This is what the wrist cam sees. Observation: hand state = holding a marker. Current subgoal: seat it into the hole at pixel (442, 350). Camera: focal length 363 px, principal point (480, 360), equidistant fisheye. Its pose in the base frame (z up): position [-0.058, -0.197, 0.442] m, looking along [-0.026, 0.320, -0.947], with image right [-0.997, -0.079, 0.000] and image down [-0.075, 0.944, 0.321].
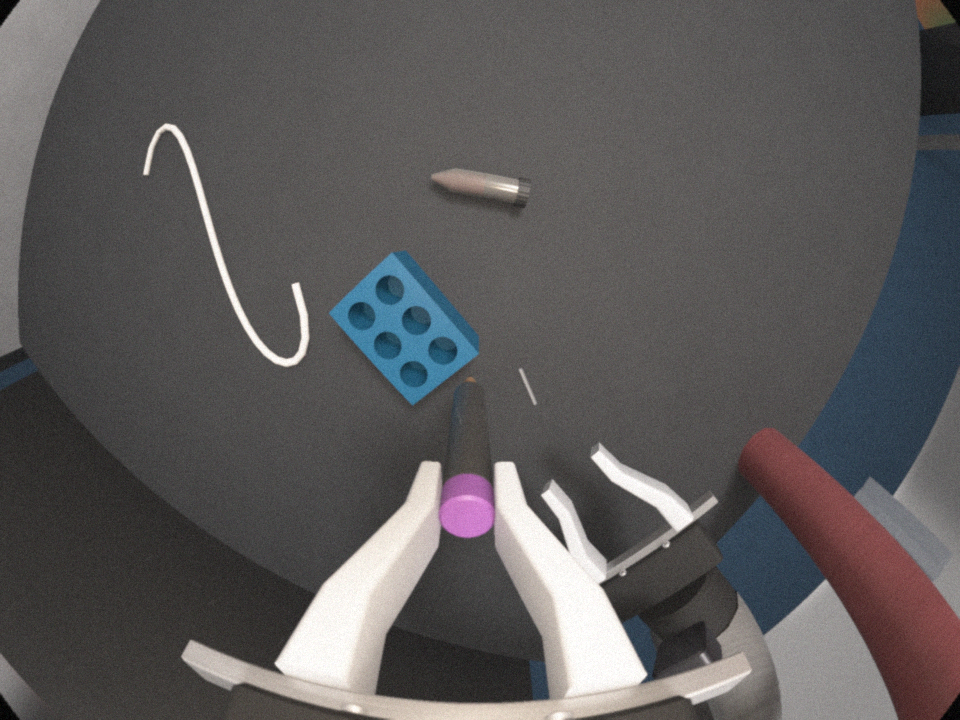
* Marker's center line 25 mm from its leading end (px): (469, 391)
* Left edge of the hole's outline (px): (428, 348)
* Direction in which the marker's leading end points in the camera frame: [-0.02, -0.28, 0.96]
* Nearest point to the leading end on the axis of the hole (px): (441, 355)
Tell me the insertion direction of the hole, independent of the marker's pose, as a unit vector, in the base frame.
[0.00, 0.00, -1.00]
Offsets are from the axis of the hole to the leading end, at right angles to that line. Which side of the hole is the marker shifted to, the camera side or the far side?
The far side, 10.3 mm.
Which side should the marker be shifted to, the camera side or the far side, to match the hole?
The camera side, 10.3 mm.
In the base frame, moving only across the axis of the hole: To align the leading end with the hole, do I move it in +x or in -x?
+x
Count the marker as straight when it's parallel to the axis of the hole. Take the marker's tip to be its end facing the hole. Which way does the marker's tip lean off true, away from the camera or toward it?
Away
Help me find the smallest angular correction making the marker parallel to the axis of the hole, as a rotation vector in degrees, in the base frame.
[-2, 1, 0]
